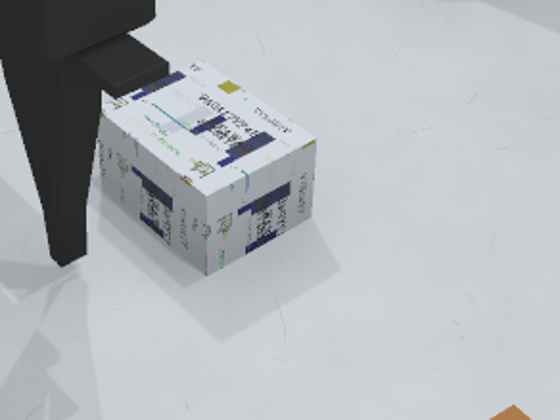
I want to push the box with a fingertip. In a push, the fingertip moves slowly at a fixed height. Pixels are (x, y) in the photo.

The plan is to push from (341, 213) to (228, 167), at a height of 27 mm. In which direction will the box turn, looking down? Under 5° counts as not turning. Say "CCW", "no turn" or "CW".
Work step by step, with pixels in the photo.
In the photo, it goes mostly left.
The center of mass is at (204, 163). Projected to the push's height, it's at (204, 156).
The push's line passes through the center of mass.
Pushing left, through the center of mass, slides it with almost no turn.
Answer: no turn
